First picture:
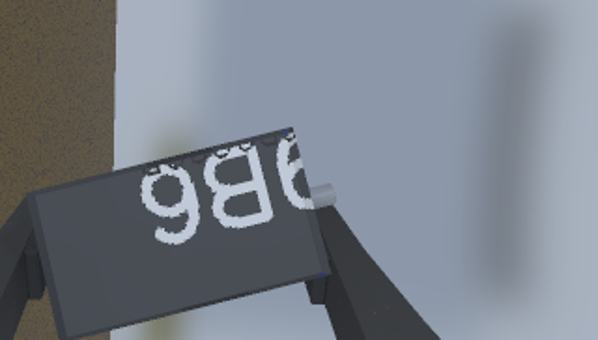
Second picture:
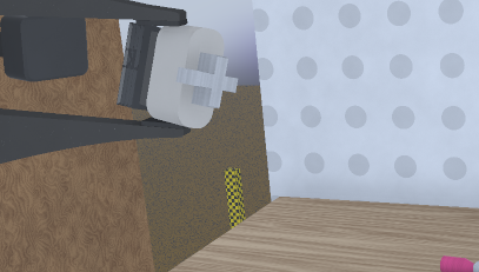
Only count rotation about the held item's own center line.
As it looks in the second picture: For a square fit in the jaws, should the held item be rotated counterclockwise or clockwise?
counterclockwise
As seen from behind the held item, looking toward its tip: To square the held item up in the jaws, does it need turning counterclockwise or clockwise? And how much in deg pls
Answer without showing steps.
clockwise, 15 degrees
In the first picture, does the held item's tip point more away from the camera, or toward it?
away
